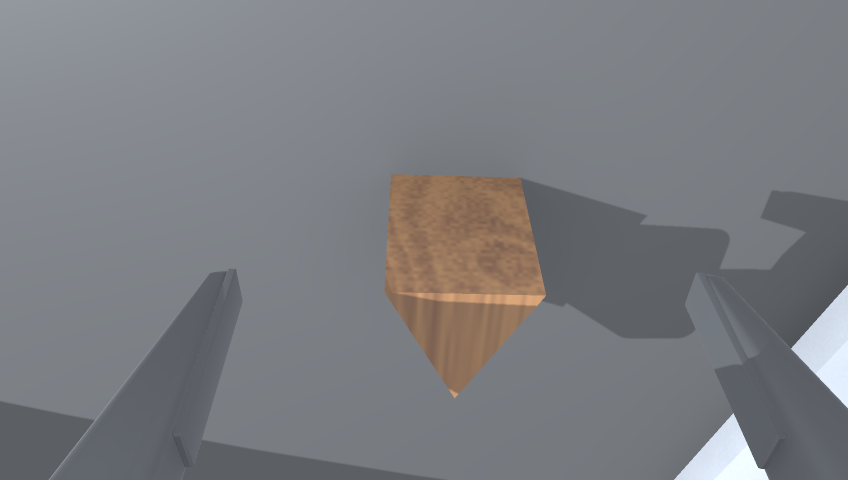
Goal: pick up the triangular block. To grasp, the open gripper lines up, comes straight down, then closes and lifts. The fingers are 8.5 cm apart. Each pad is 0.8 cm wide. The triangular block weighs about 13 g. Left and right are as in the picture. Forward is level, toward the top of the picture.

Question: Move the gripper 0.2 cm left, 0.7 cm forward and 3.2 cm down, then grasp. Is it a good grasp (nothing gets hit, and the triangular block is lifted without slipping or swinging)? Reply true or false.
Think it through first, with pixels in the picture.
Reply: Open fingertips: [256, 162] and [641, 166]
Their height above the table: 1.2 cm
Way in: clear.
Between the pads: nothing. They close 0.6 cm to the side of it.
Answer: false
